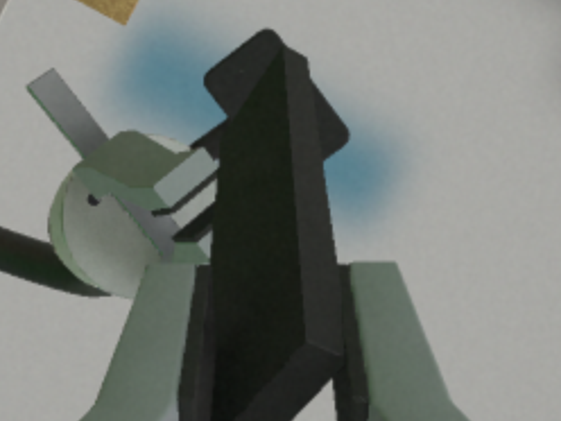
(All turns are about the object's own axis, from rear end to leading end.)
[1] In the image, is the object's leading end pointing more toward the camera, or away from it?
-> Away

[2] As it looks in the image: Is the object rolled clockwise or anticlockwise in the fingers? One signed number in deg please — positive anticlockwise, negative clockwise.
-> -32

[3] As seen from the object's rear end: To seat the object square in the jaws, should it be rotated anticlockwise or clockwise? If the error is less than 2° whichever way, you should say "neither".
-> Anticlockwise

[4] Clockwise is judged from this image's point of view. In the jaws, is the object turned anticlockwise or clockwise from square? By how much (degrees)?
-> 32° clockwise
